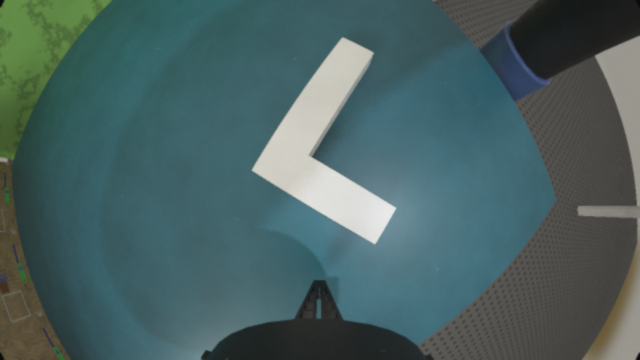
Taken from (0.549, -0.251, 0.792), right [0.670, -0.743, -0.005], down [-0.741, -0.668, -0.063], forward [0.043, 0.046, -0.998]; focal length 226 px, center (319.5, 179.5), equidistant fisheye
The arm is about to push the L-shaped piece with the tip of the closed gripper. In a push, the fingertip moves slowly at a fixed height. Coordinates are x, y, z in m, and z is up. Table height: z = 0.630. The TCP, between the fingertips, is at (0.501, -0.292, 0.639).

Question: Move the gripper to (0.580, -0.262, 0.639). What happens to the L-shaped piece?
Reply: It slides, and turns counterclockwise by about 20° (seen from above).
